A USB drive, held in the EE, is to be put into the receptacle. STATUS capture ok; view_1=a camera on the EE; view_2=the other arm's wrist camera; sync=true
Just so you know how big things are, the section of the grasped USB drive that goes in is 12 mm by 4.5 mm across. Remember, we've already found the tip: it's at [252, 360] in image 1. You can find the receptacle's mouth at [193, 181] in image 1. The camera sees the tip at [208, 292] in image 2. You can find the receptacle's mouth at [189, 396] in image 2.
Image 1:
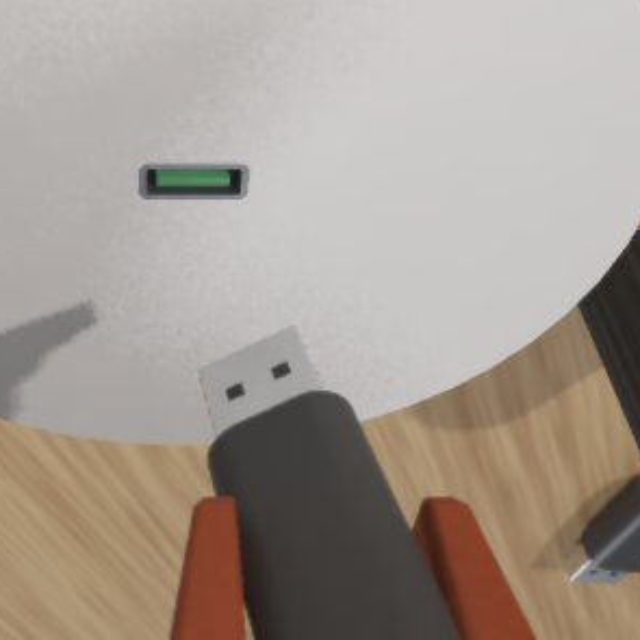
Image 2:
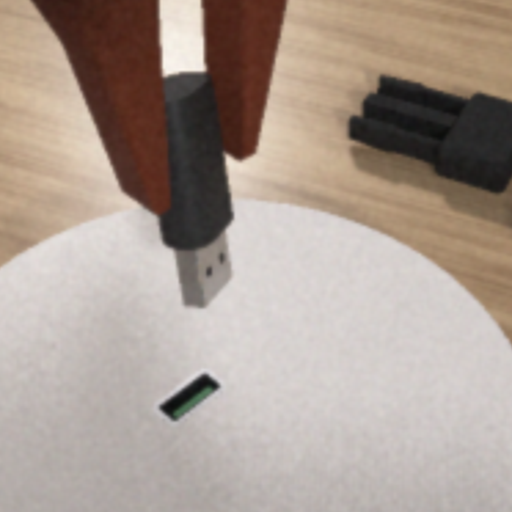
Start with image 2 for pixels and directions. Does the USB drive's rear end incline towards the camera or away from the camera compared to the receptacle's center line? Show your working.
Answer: Tip at [208, 292]
30 mm back along its center line: [183, 136]
If it were straight, that would be at [203, 163]
The difference has a component of 36.3 px away from the camera
At about 3.82 px/mm, that's 36.3 / 3.82 = 9.5 mm
Its rear end leans asin(9.5 / 30) = 18° that way, so its tip points towards the camera
=> Away
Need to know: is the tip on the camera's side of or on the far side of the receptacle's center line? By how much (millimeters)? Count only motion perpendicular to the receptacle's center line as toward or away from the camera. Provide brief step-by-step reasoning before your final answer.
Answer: Image 2: tip at [208, 292], receptacle at [189, 396]
Image 1: tip at [252, 360], receptacle at [193, 181]
Let g be the gap along the axis, d the offset away from image 2's camera, and s the offset to the right in image 2
s ≈ 4.5 mm
In image 2 it looks 18.2 mm out along the axis: 0.63 g + 0.77 d - 0.01 s = 18.2
In image 1 it looks 19.7 mm out along the axis: 0.74 g - 0.47 d + 0.48 s = 19.7
Solving: g = 25.5 mm, d = 2.8 mm
=> Far side, 2.8 mm
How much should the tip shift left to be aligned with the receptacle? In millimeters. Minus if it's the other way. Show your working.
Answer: Tip at [208, 292], receptacle at [189, 396]
Gap along the axis ≈ 25.4 mm
Pushed straight in, it lands at [212, 384]
Its miss has a component of 23.4 px right
Scale that way ≈ 5.23 px/mm
Offset = 23.4 / 5.23 = 4.5 mm
=> 4.5
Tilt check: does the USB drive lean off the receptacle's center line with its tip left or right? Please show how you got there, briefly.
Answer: Tip at [208, 292]
30 mm back along its center line: [183, 136]
If it were straight, that would be at [203, 163]
The difference has a component of 18.1 px left
At about 6.02 px/mm, that's 18.1 / 6.02 = 3.0 mm
Its rear end leans asin(3.0 / 30) = 6° that way, so its tip points right
=> Right
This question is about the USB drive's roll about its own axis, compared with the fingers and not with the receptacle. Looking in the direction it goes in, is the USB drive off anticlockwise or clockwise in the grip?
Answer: anticlockwise
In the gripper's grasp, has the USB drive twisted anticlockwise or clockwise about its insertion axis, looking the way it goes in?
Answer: Anticlockwise
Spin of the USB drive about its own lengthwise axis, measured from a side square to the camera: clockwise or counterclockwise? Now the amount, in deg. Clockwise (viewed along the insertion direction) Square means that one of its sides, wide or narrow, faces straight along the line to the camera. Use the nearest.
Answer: Clockwise, 29°
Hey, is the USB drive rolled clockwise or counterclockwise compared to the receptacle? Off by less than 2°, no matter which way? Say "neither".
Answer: Counterclockwise
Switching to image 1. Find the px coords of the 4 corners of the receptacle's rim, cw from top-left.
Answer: [146, 168], [242, 168], [240, 194], [145, 194]
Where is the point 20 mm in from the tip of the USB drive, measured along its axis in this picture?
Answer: [306, 506]
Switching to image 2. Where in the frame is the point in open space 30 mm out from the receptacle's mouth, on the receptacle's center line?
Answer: [183, 286]
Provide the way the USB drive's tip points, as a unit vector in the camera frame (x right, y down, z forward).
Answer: [0.15, 0.91, 0.39]
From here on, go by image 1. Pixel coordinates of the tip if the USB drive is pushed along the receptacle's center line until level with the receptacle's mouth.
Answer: [233, 186]
